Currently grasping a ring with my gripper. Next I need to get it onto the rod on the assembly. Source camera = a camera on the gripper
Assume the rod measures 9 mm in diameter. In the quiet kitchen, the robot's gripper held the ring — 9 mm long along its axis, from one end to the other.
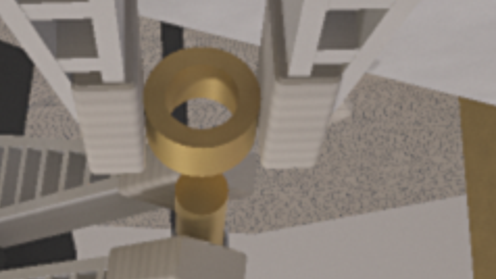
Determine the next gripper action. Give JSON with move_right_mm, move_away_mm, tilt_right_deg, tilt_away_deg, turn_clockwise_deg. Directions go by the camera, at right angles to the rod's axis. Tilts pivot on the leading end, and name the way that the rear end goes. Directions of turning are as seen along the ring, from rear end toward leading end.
{"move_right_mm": 0.4, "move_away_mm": -4.1, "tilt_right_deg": 0, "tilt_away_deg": -4, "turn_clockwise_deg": 0}
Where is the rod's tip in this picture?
[201, 189]
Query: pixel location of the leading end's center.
[200, 127]
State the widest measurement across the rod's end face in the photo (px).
54 px
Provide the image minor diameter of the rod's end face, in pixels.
50 px
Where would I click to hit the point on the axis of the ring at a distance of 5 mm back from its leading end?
[201, 110]
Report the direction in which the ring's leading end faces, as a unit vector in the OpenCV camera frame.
[0.03, 0.36, 0.93]
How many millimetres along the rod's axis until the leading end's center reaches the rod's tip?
14.3 mm
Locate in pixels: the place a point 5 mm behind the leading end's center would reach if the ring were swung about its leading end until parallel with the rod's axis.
[201, 112]
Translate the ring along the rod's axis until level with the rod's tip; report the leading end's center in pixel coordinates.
[199, 167]
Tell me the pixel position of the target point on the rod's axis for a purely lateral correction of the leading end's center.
[202, 152]
